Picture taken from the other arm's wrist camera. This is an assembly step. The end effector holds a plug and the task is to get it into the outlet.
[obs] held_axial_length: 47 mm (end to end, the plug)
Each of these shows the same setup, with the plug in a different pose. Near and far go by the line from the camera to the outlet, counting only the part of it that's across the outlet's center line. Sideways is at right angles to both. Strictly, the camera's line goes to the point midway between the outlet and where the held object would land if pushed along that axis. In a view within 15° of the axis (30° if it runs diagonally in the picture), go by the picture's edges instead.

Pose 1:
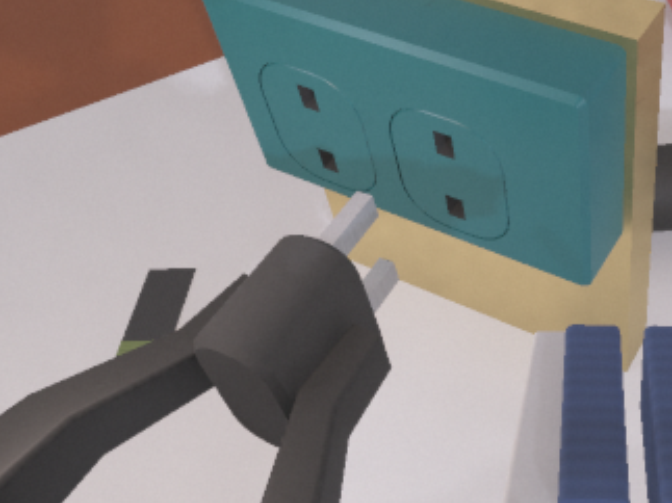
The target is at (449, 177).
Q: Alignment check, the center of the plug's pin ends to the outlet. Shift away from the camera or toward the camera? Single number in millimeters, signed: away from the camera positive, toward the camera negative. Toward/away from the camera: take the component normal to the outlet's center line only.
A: 4.8
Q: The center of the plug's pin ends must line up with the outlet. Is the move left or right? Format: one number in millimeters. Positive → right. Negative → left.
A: 3.7
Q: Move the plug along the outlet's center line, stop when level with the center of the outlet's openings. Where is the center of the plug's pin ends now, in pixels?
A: (445, 159)

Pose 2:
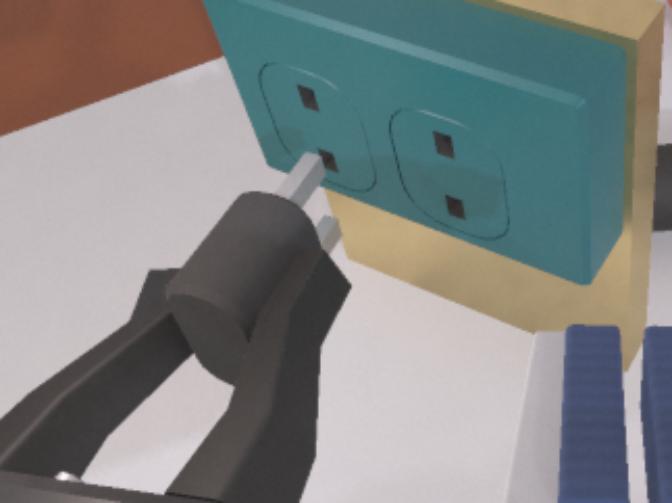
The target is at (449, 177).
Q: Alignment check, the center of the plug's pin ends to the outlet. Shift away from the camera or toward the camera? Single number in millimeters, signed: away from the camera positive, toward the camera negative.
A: -14.6
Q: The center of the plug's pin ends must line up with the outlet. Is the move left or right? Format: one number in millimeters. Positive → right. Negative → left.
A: 19.9
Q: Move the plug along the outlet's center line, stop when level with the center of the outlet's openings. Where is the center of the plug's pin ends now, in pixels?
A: (368, 148)

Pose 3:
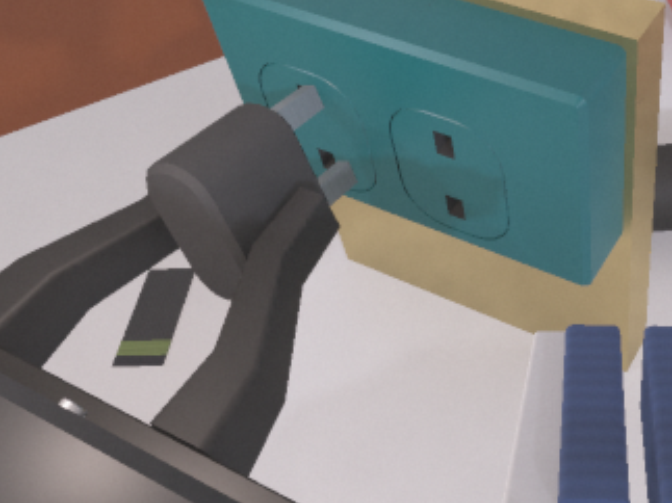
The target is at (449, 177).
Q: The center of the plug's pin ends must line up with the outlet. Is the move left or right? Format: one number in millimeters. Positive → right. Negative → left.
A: 28.8
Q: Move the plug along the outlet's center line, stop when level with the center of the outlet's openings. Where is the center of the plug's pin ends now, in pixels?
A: (337, 129)

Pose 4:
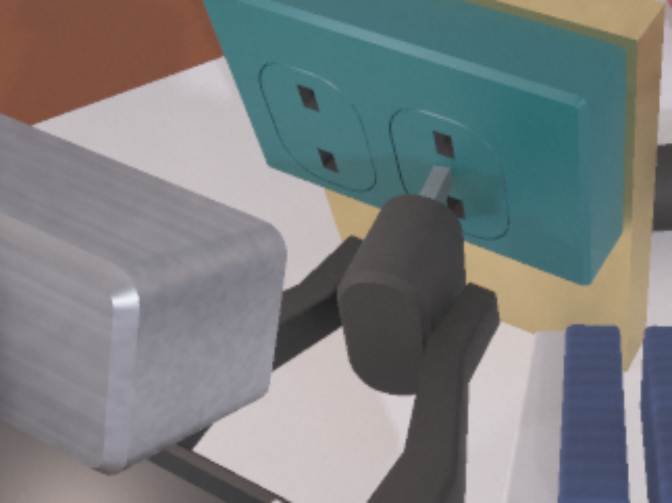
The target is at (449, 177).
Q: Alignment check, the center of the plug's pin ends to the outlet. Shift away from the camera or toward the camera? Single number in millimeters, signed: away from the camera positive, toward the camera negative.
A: -8.7
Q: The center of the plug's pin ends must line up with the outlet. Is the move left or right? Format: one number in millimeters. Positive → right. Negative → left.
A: -4.6
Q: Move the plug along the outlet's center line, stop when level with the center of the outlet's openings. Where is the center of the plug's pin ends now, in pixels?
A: (452, 203)

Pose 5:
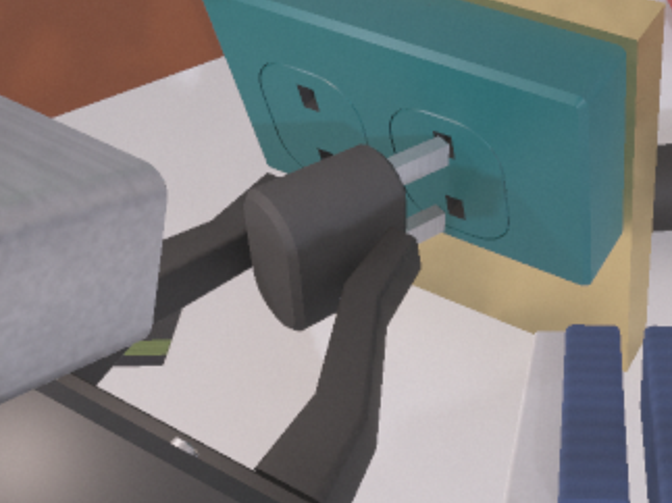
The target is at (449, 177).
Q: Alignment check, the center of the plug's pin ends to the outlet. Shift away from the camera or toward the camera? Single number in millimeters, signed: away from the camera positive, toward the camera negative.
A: 0.3
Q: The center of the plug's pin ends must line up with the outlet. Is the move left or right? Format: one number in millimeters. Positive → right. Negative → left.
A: 0.2
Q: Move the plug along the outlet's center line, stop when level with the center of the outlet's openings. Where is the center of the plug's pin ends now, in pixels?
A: (449, 176)
